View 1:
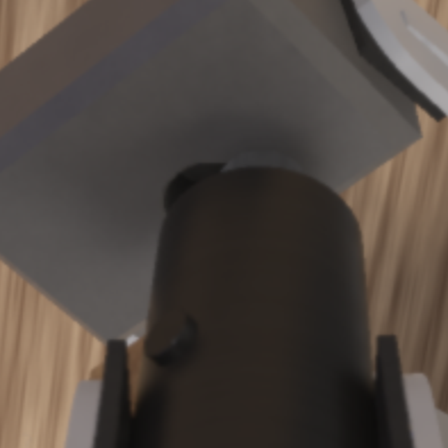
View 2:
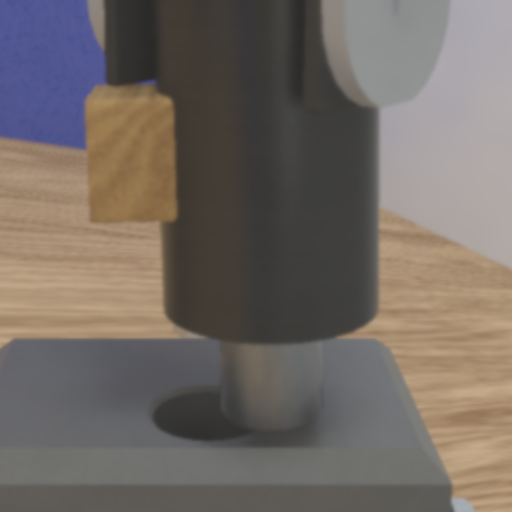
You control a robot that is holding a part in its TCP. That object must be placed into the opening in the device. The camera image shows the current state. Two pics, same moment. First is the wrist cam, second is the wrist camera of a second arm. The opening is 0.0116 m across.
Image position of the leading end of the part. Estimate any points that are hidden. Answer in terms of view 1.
(263, 184)
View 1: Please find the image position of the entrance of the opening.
(213, 205)
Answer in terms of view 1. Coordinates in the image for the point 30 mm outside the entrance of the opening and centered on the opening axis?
(207, 399)
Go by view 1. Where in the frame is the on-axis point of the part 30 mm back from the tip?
(256, 377)
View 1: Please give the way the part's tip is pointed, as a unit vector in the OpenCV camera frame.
[0.01, -0.45, 0.89]
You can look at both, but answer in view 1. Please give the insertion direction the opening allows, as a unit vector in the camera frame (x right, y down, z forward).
[-0.02, -0.45, 0.89]
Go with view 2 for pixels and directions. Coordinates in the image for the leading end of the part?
(271, 409)
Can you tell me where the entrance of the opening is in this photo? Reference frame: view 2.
(207, 411)
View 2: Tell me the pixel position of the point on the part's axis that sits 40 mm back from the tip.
(266, 25)
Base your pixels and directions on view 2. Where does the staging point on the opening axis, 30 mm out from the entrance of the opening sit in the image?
(208, 132)
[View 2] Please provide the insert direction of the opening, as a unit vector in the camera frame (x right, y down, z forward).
[0.00, 0.98, 0.20]
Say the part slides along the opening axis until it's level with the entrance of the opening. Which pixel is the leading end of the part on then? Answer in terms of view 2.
(271, 416)
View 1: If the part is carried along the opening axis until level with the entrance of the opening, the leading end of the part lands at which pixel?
(262, 180)
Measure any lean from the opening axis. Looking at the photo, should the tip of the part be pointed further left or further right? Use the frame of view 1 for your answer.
It should be pointed further left.
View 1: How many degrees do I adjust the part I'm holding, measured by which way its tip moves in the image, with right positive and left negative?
-2°
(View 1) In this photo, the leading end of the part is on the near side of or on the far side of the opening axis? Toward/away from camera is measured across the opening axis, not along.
Near side
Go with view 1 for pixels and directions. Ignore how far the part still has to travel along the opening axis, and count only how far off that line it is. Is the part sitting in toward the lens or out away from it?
in
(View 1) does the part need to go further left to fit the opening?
yes
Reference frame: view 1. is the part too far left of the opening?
no
